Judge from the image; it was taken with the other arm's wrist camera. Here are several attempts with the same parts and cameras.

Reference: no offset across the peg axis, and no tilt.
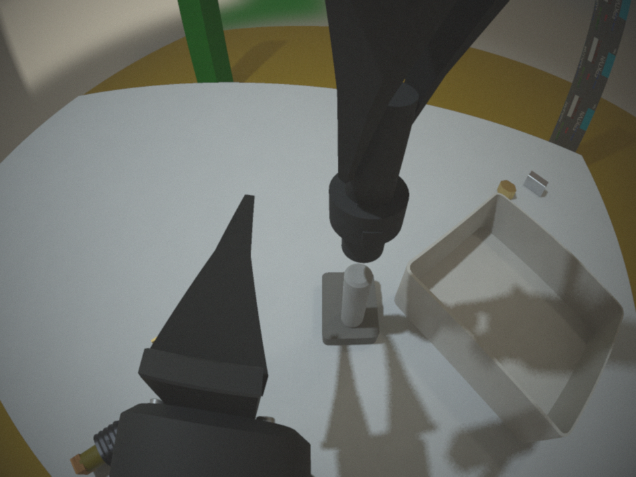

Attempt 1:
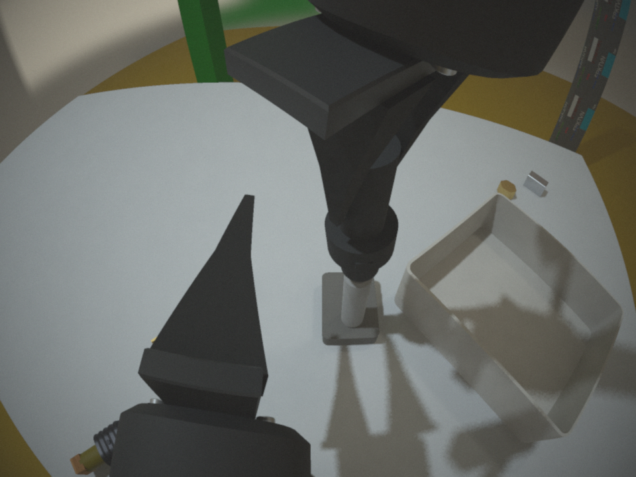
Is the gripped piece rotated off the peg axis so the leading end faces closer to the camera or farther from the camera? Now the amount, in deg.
Farther, 4°
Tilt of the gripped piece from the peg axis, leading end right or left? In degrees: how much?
Right, 3°
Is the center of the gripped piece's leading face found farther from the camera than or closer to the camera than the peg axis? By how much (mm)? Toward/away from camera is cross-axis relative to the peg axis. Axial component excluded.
Farther, 0.1 mm
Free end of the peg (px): x=358, y=273
